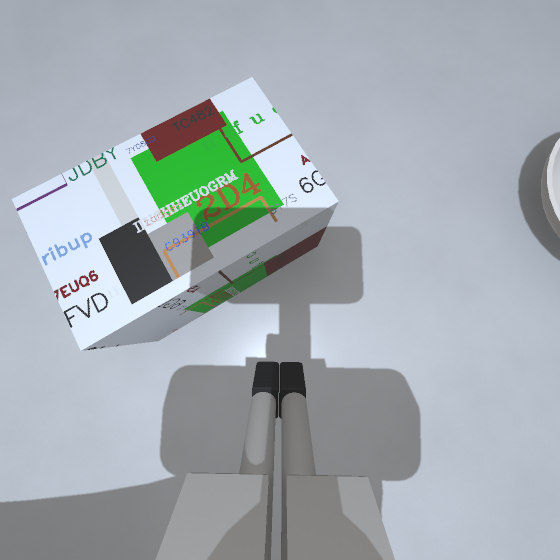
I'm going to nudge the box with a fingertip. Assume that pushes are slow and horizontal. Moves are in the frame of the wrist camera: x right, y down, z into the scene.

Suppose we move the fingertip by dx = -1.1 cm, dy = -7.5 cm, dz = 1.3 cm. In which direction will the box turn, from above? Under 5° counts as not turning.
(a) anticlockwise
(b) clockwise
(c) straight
a

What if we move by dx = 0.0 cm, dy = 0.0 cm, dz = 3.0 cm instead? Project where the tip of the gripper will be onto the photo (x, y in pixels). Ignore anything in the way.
(279, 353)

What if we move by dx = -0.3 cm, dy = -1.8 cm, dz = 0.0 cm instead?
(272, 330)

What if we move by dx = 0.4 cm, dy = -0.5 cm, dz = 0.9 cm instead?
(288, 355)

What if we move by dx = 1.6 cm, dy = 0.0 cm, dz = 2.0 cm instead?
(313, 359)

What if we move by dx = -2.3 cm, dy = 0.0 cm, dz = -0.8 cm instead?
(217, 383)

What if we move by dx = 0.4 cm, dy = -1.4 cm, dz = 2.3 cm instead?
(287, 330)

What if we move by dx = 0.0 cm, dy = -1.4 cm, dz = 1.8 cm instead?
(279, 332)
